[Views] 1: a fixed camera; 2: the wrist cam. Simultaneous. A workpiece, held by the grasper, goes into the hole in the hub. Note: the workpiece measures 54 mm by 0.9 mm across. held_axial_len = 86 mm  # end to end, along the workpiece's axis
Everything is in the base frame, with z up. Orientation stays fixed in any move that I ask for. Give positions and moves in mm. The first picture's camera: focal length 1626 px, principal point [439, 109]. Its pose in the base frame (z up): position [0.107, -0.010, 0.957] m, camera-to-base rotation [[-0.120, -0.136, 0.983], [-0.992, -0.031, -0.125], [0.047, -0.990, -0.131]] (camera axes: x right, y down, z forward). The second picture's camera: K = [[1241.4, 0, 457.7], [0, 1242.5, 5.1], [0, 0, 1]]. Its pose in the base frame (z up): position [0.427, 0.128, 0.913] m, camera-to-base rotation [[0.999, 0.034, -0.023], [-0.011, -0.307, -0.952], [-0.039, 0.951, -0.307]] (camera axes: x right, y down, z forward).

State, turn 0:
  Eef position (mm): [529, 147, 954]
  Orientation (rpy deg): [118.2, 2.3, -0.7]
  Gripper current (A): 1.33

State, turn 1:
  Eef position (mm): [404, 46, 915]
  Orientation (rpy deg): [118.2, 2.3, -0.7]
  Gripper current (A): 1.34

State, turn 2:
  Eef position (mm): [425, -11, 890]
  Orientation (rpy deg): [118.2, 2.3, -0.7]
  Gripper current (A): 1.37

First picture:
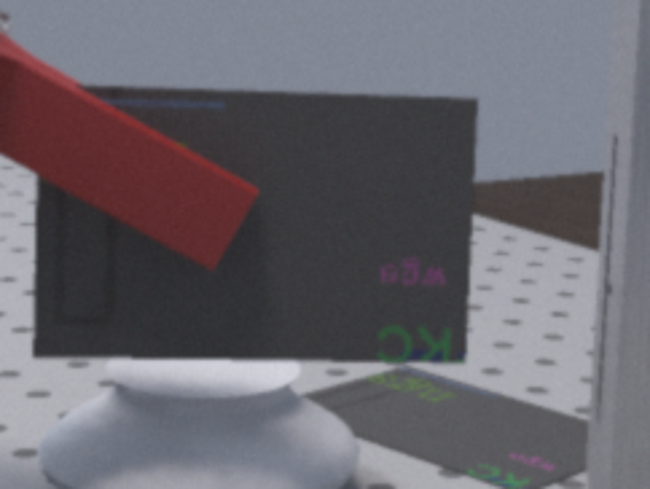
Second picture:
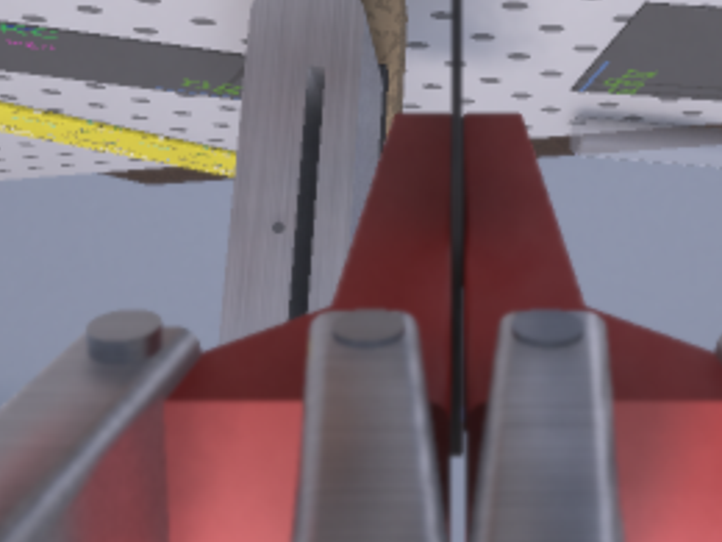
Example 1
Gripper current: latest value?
1.37 A
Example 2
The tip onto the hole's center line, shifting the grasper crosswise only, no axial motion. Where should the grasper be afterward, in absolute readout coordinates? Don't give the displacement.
[399, -11, 886]
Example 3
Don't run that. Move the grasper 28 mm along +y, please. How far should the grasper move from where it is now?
[0, 28, 0]
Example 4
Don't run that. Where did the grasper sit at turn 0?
[529, 147, 954]
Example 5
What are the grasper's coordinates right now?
[425, -11, 890]
